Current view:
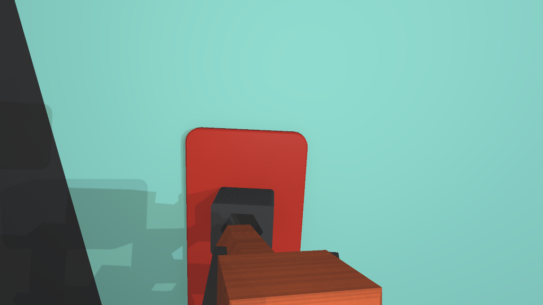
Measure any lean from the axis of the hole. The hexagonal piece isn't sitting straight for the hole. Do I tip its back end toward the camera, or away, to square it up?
Away
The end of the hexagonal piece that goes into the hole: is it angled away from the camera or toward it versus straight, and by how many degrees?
Away from the camera, 18°
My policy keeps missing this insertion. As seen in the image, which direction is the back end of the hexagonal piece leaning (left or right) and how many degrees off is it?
Right, 11 degrees
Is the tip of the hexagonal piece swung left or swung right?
It's swung left.
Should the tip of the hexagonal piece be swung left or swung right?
It should be swung right.
